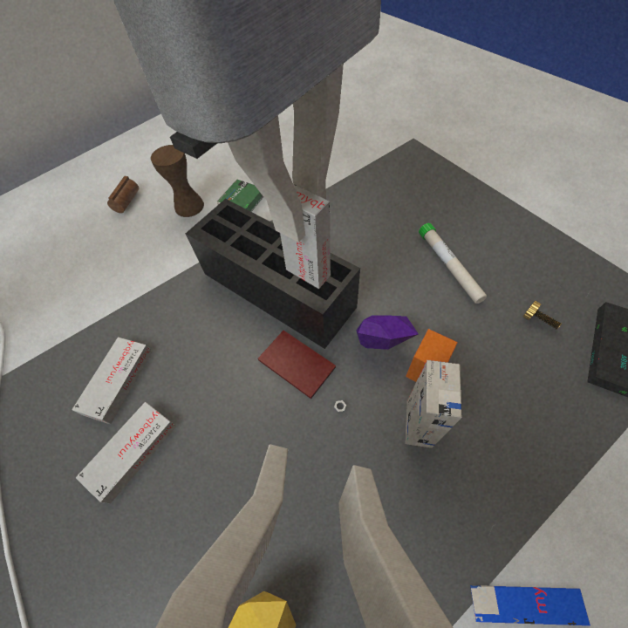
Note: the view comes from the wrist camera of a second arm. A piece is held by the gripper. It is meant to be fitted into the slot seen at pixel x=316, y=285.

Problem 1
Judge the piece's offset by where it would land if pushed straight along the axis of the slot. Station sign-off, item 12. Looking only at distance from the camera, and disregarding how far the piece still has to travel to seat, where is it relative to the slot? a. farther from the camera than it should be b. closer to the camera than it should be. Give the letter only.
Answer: b
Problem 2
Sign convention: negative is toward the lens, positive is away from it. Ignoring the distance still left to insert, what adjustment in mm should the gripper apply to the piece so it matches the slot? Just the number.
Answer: 12
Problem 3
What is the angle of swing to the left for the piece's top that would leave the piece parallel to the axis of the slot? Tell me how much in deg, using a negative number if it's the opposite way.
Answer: 1
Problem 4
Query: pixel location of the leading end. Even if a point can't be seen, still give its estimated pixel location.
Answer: [308, 273]
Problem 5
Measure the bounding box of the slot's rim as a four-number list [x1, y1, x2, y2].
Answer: [295, 270, 337, 300]
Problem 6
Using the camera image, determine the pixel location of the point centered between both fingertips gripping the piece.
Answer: [301, 221]
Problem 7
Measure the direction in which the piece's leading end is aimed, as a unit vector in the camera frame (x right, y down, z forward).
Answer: [0.04, 0.51, 0.86]
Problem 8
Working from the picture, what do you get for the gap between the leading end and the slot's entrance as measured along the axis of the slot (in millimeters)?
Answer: 34 mm
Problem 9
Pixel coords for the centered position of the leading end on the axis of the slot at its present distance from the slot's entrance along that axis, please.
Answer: [314, 260]
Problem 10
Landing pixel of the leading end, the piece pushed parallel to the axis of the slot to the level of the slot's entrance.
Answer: [310, 297]
